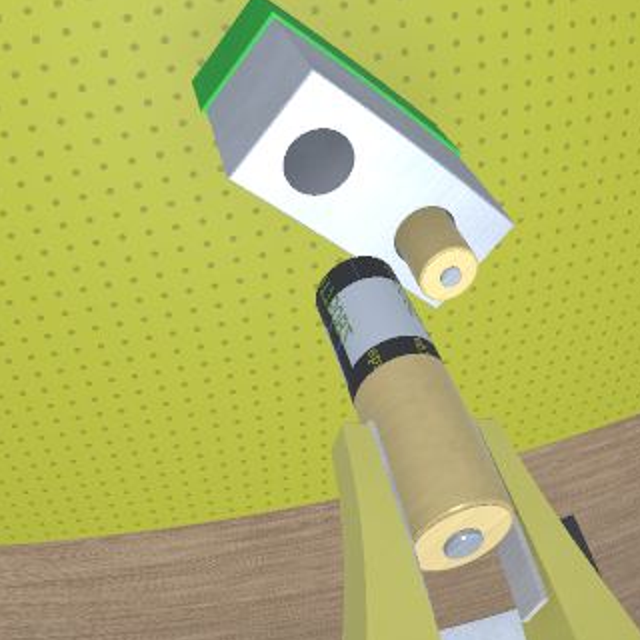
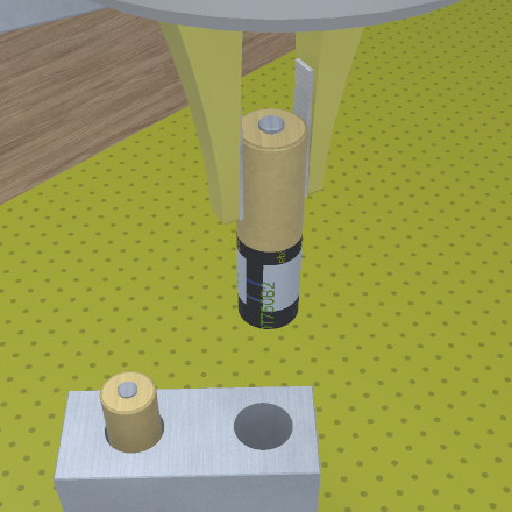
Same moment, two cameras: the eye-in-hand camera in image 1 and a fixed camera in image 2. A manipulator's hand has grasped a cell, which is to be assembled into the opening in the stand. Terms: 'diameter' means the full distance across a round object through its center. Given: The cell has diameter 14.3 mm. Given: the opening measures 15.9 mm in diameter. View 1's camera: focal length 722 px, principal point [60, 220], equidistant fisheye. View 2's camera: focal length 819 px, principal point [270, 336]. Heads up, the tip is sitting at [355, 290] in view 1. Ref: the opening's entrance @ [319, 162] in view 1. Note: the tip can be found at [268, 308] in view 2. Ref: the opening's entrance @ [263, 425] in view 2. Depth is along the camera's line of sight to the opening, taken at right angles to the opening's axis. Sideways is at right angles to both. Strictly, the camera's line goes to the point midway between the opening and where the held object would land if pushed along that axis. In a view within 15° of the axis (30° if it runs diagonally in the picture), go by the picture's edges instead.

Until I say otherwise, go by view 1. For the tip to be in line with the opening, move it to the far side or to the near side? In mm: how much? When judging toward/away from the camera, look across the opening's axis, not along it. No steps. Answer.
0.9 mm to the near side
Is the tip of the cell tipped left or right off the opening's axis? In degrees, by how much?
1 degree left
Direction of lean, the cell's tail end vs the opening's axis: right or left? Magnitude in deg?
1 degree right
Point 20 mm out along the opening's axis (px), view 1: [345, 211]
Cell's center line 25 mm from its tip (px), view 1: [403, 395]
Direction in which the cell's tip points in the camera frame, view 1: [0.05, -0.51, 0.86]
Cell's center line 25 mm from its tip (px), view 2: [269, 227]
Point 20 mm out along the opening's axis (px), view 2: [263, 377]
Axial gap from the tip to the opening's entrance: 40.1 mm
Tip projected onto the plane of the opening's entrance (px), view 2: [266, 413]
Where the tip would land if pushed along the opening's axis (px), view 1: [302, 175]
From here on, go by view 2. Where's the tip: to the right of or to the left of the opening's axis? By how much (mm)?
0.9 mm right
